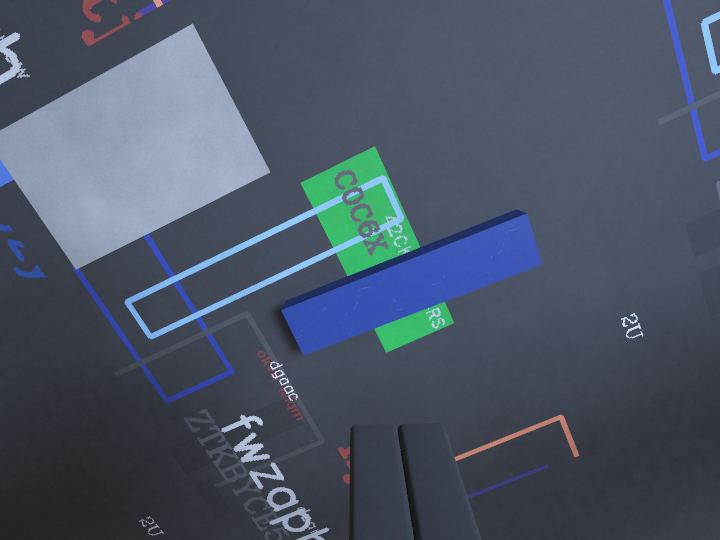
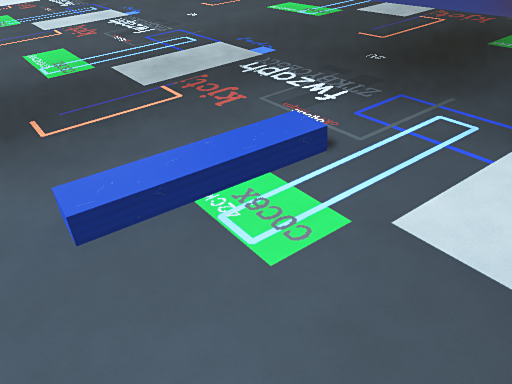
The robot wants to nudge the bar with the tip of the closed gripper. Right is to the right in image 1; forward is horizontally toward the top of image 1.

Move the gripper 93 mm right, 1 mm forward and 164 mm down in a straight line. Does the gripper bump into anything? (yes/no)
yes
